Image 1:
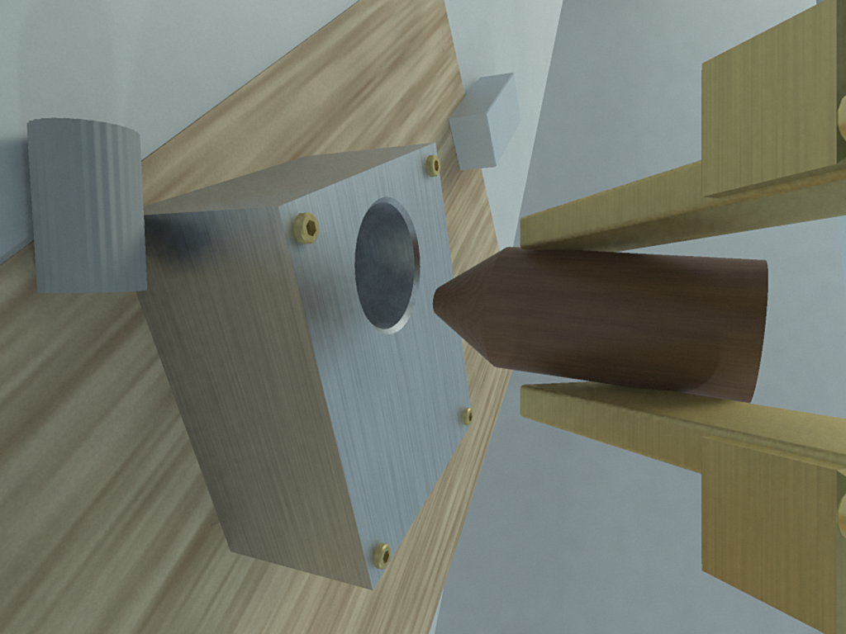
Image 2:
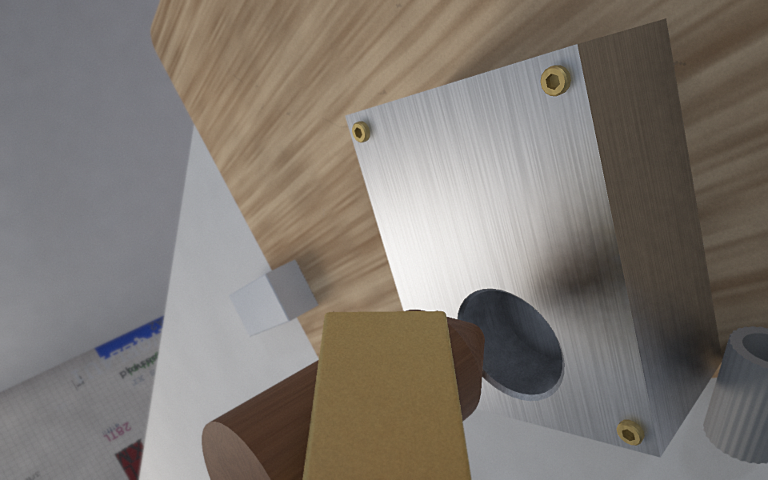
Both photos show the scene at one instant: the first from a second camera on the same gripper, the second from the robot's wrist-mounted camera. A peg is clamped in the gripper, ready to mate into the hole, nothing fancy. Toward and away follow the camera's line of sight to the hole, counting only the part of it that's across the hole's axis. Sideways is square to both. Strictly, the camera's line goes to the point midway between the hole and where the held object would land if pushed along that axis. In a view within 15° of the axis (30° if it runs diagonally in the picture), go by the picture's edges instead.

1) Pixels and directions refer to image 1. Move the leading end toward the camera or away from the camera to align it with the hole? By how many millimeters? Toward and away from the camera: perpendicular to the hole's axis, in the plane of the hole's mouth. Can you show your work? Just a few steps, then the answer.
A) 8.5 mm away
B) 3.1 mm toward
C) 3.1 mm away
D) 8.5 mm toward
Image 1: leading end at [438, 300], hole at [390, 266]
Image 2: leading end at [473, 335], hole at [506, 345]
Let g be the gap along the axis, d the offset away from image 1's camera, and s the offset downward in image 1
s ≈ 8.2 mm
In image 1 it looks 11.2 mm out along the axis: 0.88 g + 0.48 d - 0.02 s = 11.2
In image 2 it looks -6.9 mm across the axis (down is positive): -0.85 d - 0.52 s = -6.9
Solving: g = 11.2 mm, d = 3.1 mm
Final answer: B

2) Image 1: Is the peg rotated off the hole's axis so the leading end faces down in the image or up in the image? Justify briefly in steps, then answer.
Leading end at [438, 300]
50 mm back along its center line: [665, 323]
If it were straight, that would be at [666, 306]
The difference has a component of 17.3 px down in the image
At about 4.98 px/mm, that's 17.3 / 4.98 = 3.5 mm
Its back end leans asin(3.5 / 50) = 4° that way, so its leading end points up in the image
Final answer: up

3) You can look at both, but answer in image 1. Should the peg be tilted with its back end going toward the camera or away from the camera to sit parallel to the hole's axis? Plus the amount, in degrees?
0 degrees

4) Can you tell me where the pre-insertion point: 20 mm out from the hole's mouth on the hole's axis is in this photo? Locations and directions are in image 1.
[469, 265]

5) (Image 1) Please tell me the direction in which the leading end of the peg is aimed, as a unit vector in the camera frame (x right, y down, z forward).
[-0.90, -0.10, 0.42]

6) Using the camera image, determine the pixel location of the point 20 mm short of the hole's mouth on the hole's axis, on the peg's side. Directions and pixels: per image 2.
[460, 385]

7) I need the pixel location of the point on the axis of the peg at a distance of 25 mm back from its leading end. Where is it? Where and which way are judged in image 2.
[405, 382]

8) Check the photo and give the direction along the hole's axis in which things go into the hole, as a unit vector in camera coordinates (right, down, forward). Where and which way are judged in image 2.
[0.70, -0.36, 0.62]

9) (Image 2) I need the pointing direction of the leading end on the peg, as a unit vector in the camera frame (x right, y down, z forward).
[0.69, -0.30, 0.66]

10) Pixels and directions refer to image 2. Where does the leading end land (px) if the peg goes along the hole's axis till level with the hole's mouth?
[499, 315]

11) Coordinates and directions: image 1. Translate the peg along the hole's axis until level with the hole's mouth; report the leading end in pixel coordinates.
[396, 299]
